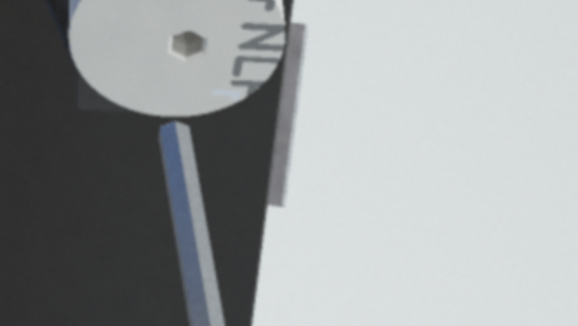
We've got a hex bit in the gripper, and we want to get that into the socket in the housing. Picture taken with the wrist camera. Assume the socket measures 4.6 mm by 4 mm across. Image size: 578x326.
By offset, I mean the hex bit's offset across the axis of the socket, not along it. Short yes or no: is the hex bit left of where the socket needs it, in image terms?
Yes
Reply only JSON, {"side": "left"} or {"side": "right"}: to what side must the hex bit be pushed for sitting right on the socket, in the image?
{"side": "right"}
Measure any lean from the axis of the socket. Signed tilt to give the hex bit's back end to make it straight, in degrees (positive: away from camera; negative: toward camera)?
-3°
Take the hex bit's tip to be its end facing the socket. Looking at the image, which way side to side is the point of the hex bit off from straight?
Left
